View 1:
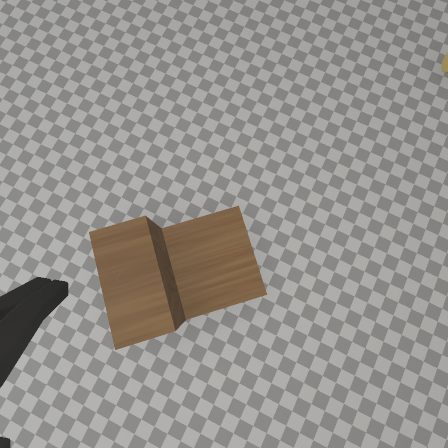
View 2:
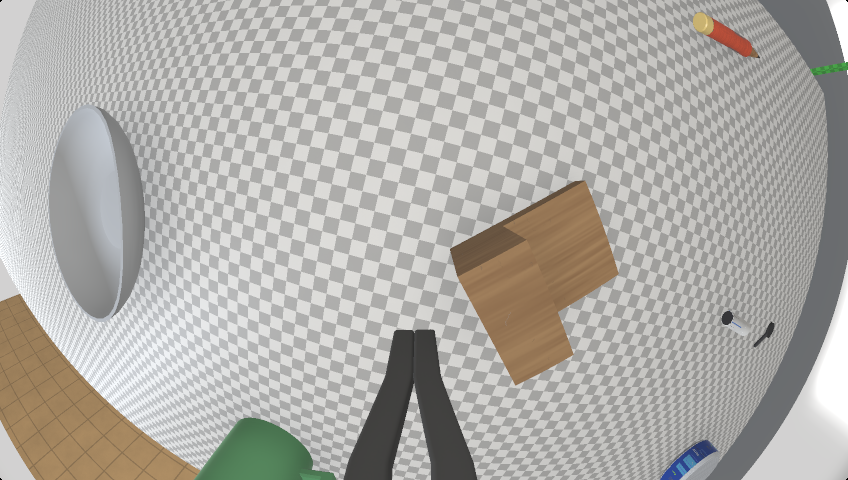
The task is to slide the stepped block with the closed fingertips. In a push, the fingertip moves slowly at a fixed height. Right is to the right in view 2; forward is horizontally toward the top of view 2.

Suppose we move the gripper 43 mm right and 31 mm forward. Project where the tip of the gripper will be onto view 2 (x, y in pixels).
[514, 270]

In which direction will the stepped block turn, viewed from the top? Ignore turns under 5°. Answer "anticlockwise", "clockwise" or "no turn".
clockwise

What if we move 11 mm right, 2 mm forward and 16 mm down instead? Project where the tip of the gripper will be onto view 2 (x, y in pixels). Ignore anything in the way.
[438, 317]

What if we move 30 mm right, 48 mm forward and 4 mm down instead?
[484, 229]

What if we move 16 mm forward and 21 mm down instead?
[416, 287]

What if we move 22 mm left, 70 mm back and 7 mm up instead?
[375, 446]
